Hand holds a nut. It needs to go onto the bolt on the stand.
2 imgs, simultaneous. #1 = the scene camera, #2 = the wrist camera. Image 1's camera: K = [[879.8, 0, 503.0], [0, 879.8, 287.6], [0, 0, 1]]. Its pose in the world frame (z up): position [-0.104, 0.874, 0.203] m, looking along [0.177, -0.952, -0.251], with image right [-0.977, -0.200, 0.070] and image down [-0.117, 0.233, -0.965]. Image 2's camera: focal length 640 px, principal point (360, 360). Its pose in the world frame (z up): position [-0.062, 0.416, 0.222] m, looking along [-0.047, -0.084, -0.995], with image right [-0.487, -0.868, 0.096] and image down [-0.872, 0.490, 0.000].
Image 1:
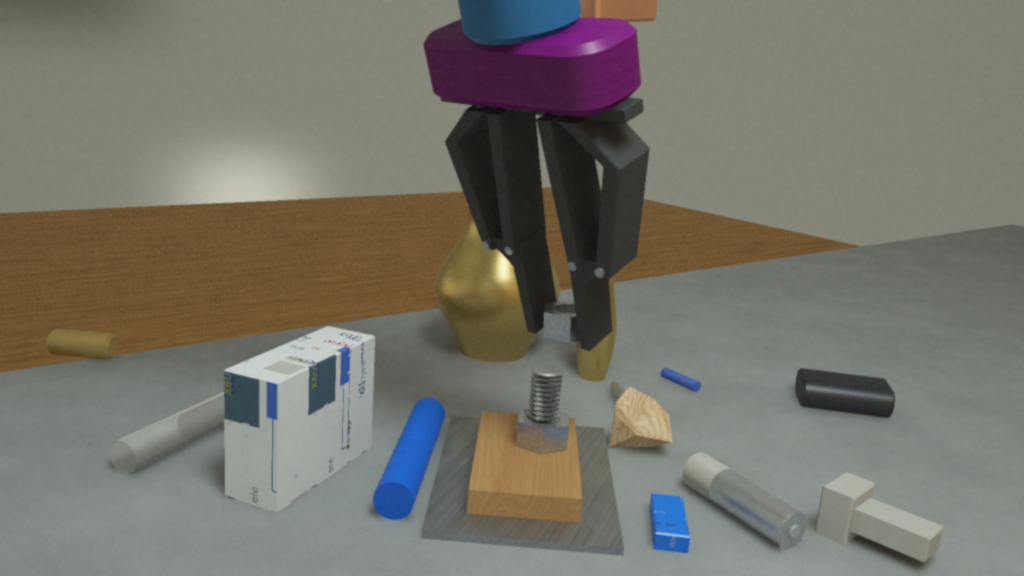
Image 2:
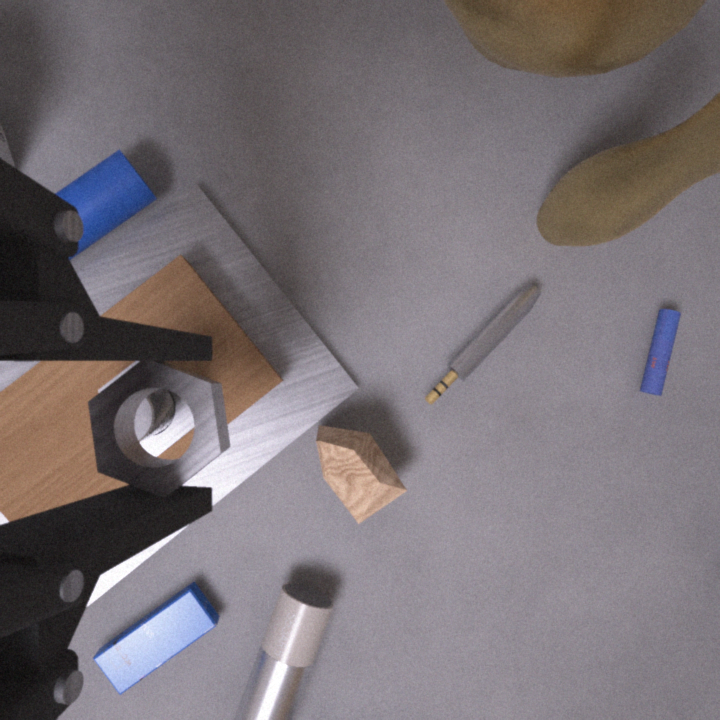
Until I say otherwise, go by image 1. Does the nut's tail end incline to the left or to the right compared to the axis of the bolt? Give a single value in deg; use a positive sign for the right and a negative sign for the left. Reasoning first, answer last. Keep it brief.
Leading end at (568, 334)
10 mm back along its center line: (569, 315)
If it were straight, that would be at (570, 315)
The difference has a component of 1.2 px to the left
At about 1.99 px/mm, that's 1.2 / 1.99 = 0.6 mm
Its tail end leans asin(0.6 / 10) = 3° that way, so its leading end points to the right
=> -3
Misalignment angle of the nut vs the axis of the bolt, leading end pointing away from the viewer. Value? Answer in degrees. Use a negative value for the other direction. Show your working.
Leading end at (568, 334)
10 mm back along its center line: (569, 315)
If it were straight, that would be at (570, 315)
The difference has a component of 0.1 px toward the viewer
At about 0.55 px/mm, that's 0.1 / 0.55 = 0.2 mm
Its tail end leans asin(0.2 / 10) = 1° that way, so its leading end points away from the viewer
=> 1
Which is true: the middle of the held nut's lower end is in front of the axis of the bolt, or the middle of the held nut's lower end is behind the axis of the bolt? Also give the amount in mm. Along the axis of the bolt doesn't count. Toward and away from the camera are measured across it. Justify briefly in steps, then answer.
Image 1: leading end at (568, 334), bolt at (547, 369)
Image 2: leading end at (170, 423), bolt at (122, 416)
Let g be the gap along the axis, d the offset away from image 1's camera, and s the offset to the right in image 1
s ≈ 9.1 mm
In image 1 it looks 18.7 mm out along the axis: 0.94 g + 0.33 d = 18.7
In image 2 it looks -9.3 mm out along the axis: 0.27 g - 0.92 d - 0.3 s = -9.3
Solving: g = 15.8 mm, d = 11.8 mm
=> 11.8 mm behind
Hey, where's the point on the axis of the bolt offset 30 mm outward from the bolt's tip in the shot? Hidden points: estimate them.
(552, 311)
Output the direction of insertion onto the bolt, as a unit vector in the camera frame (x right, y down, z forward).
[-0.07, 0.97, 0.25]
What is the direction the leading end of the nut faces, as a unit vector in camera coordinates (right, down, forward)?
[-0.01, 0.96, 0.27]
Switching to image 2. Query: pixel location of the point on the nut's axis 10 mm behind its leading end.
(159, 426)
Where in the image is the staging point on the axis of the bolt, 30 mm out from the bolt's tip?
(82, 428)
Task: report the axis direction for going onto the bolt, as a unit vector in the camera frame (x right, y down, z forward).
[-0.10, 0.00, 1.00]
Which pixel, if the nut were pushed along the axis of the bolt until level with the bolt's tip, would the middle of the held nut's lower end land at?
(182, 417)
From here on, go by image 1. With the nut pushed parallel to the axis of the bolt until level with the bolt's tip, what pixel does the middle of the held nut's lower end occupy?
(566, 363)
